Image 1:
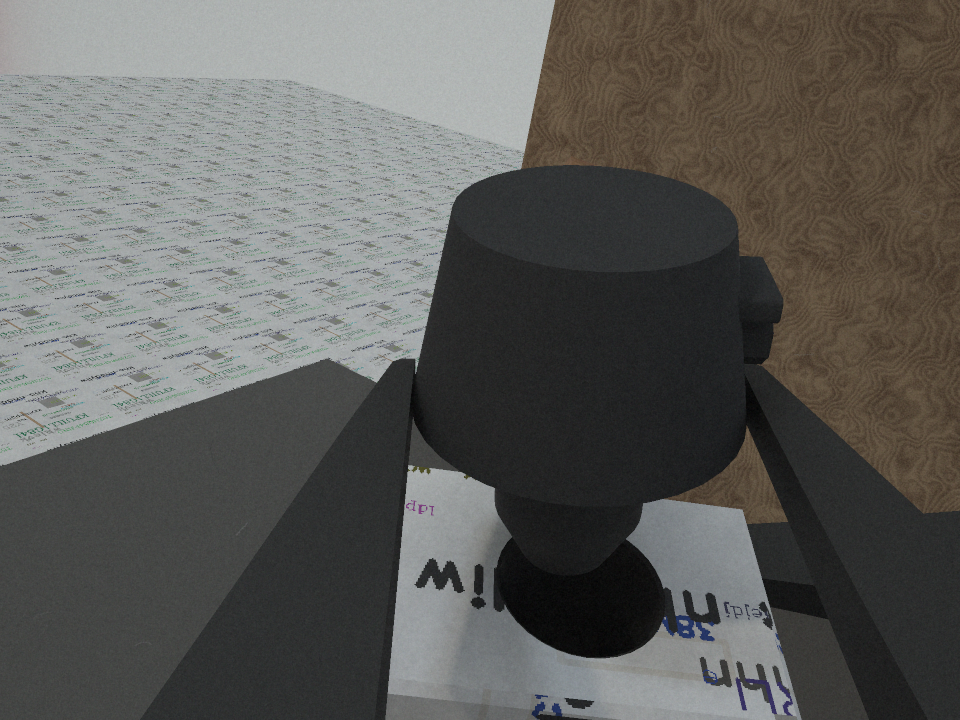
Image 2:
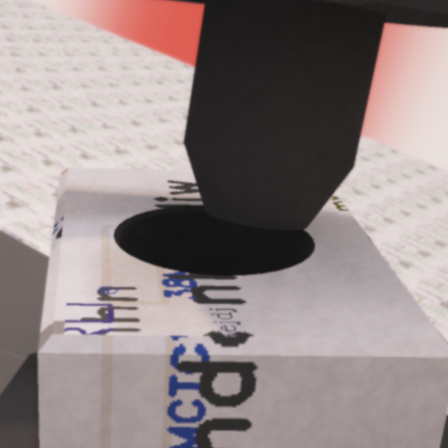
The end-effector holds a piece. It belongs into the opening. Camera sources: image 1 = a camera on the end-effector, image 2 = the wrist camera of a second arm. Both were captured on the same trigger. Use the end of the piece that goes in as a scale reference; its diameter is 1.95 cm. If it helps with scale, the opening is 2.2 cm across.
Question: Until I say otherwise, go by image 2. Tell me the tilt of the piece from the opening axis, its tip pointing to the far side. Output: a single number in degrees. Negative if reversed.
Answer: -9
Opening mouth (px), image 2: (213, 237)
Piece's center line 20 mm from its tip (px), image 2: (288, 39)
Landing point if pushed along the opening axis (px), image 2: (254, 230)
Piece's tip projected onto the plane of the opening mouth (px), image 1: (561, 551)
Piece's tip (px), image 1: (564, 544)
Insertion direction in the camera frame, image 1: [-0.16, 0.78, 0.60]

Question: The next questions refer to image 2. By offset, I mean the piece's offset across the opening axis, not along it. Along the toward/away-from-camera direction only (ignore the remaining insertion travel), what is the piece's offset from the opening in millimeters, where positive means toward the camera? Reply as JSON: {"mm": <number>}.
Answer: {"mm": -3}

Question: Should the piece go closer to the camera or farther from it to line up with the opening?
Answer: Closer
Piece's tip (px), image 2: (256, 218)
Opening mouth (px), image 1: (581, 583)

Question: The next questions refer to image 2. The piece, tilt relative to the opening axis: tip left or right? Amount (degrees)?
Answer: Left, 5°
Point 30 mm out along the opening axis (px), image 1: (640, 416)
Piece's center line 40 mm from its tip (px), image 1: (587, 280)

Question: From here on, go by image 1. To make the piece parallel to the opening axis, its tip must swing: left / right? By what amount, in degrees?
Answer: Left, 10°

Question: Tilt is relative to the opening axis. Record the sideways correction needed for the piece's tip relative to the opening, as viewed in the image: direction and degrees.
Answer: Left, 10°
